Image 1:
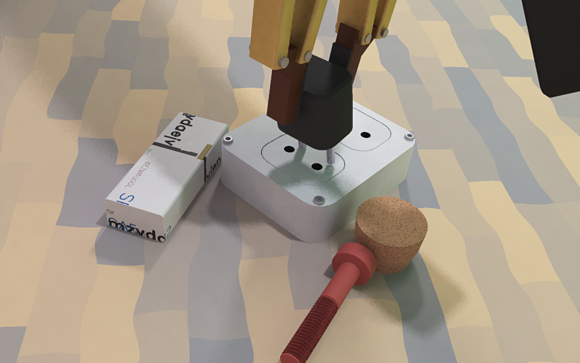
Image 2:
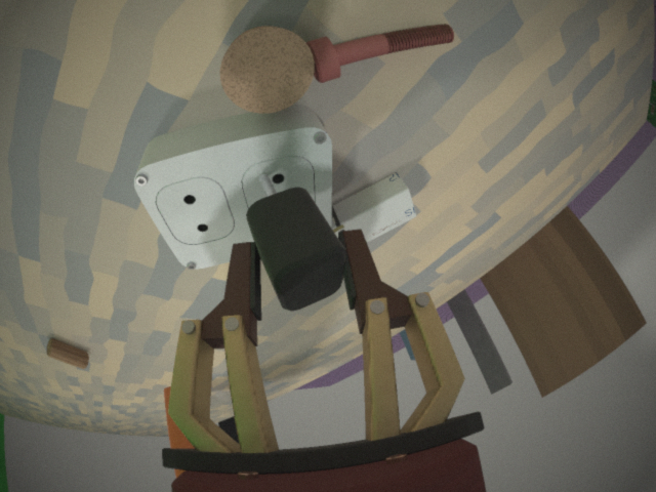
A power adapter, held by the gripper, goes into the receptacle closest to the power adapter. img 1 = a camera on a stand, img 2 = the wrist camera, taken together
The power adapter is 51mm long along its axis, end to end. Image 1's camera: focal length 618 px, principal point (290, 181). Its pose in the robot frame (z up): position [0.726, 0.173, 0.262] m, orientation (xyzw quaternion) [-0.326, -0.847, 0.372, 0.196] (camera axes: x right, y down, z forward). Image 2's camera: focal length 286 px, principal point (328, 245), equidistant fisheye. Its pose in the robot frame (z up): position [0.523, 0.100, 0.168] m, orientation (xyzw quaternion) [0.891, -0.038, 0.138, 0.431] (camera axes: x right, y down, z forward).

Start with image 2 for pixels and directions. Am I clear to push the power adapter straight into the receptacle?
No. Tilt the power adapter's rear end 10° to the left and 4° toward the viewer, pivoting on its tip. Move the power adapter 6.3 mm to the right and 3.8 mm away from the viewer. Then slide it straight in.

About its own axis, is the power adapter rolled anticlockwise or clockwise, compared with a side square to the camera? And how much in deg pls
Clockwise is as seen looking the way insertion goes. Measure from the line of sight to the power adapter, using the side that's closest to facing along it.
clockwise, 10°
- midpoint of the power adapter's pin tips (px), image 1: (316, 154)
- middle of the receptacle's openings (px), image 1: (303, 157)
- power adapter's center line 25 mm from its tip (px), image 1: (314, 116)
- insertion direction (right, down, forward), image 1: [-0.09, 0.76, 0.65]
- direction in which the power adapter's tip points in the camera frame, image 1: [0.08, 0.69, 0.72]
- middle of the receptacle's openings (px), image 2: (280, 194)
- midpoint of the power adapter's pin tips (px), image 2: (266, 193)
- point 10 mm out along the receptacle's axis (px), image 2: (284, 209)
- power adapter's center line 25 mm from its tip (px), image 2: (286, 232)
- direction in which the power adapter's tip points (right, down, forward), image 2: [-0.45, -0.74, 0.50]
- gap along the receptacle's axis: 1.1 mm
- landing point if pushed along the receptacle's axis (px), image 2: (266, 191)
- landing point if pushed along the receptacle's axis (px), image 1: (316, 155)
